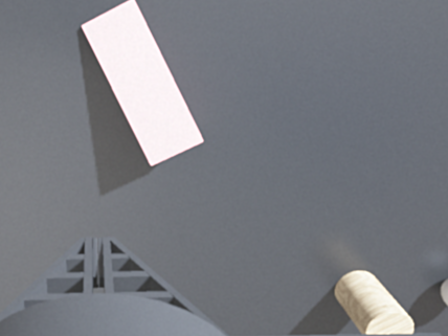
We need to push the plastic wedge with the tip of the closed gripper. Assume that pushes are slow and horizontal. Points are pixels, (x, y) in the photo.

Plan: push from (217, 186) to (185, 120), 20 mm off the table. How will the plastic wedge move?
It slides, and turns counterclockwise by about 5° (seen from above).
